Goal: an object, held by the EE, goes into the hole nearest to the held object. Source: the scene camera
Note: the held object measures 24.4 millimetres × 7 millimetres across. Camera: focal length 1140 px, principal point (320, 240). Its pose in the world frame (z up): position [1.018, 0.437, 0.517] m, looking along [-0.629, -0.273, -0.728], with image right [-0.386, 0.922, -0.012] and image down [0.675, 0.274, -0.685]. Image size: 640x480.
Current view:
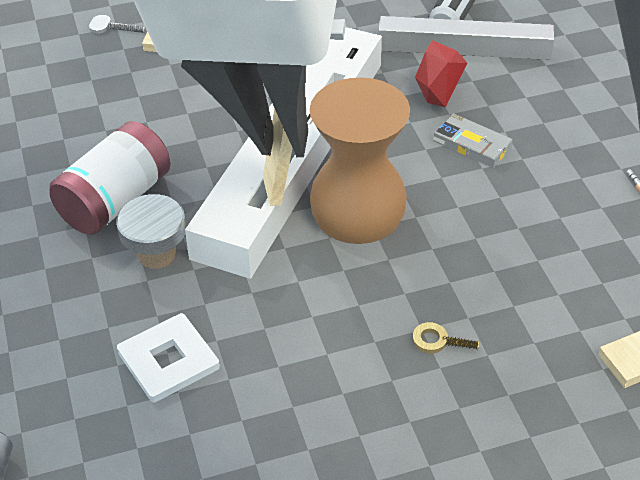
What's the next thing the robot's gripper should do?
Swing the object's top 10° to the left and 2° further from the camera, pivoting on its leading end. Twist it 34° clockwise, as seen from its top. Shift the object 5.1 mm to the left and 1.0 mm further from the camera. Then push it straight in.
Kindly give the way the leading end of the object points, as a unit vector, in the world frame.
[0.04, -0.17, -0.99]
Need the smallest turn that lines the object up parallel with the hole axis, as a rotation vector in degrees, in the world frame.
[10, 2, 0]
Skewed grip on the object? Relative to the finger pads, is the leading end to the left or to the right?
Left
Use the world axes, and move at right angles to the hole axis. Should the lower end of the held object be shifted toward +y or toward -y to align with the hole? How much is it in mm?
-y, 5.0 mm
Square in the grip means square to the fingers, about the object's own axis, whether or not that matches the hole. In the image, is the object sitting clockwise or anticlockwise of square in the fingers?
anticlockwise
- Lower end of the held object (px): (271, 190)
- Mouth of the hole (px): (263, 191)
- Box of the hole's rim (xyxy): [247, 175, 278, 208]
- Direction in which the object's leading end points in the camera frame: [-0.16, 0.66, 0.74]
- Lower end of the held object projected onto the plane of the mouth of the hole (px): (272, 192)
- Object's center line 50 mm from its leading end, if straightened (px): (268, 126)
